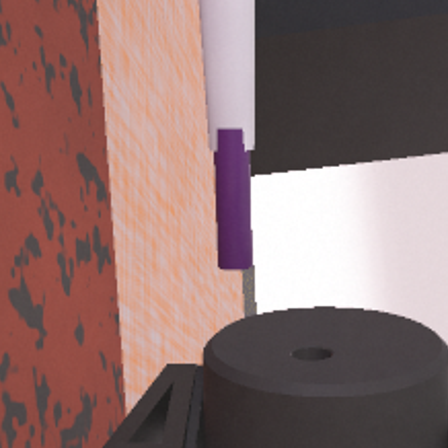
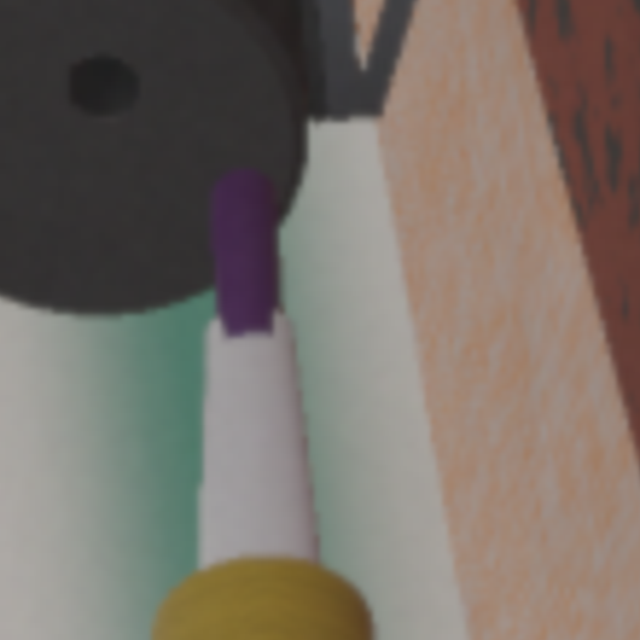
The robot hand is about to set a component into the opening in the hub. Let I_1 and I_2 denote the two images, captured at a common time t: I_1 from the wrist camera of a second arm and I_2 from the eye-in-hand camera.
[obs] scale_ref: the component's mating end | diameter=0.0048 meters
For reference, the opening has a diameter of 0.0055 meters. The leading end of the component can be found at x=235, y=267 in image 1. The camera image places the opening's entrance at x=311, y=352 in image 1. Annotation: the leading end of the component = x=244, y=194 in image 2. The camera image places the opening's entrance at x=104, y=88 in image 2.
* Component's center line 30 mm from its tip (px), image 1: x=228, y=44
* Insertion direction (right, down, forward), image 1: [-0.01, 0.98, 0.19]
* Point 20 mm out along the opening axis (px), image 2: x=91, y=234
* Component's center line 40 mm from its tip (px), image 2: x=260, y=571
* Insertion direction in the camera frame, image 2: [-0.03, -0.64, 0.77]
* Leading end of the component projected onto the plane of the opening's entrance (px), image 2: x=245, y=116
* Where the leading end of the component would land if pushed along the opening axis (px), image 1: x=236, y=343
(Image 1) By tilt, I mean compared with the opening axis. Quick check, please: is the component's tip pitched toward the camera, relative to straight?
Yes
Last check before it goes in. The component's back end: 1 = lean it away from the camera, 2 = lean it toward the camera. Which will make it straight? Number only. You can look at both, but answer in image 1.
2
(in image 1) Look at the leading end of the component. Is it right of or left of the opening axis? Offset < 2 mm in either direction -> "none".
Left
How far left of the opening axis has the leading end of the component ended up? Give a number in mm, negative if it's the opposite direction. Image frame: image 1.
10.3
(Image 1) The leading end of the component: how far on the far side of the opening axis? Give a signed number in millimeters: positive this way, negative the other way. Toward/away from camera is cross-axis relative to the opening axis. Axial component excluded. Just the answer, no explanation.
4.2
